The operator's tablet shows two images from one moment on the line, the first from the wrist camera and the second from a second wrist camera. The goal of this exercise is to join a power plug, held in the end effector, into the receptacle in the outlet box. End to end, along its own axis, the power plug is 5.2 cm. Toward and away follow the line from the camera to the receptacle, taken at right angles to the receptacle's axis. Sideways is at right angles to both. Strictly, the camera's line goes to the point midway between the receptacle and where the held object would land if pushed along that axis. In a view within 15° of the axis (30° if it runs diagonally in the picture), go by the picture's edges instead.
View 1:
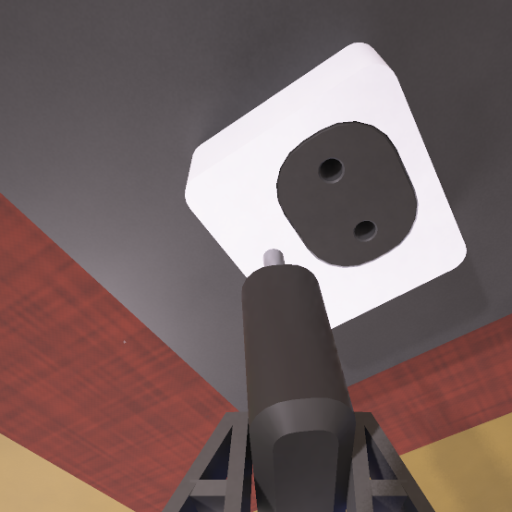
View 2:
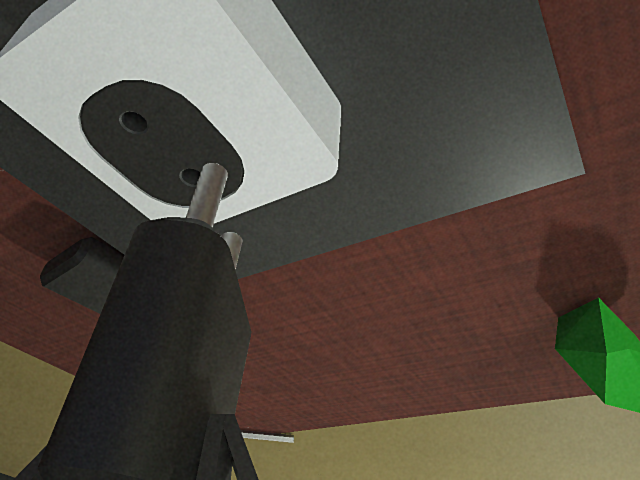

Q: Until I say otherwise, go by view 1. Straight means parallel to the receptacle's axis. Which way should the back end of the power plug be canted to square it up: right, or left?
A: It should be canted left.
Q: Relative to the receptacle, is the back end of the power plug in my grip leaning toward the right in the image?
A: Yes
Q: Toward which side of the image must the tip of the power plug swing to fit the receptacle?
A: Right
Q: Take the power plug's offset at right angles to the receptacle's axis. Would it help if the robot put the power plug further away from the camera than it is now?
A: No
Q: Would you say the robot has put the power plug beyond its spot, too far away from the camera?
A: Yes
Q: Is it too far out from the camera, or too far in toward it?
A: Too far out from the camera, 5.5 mm.
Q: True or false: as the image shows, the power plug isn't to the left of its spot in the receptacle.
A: False
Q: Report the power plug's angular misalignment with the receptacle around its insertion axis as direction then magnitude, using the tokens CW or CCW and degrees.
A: CW 30.5
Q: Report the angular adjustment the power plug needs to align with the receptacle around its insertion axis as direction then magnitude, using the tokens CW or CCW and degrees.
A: CCW 30.5
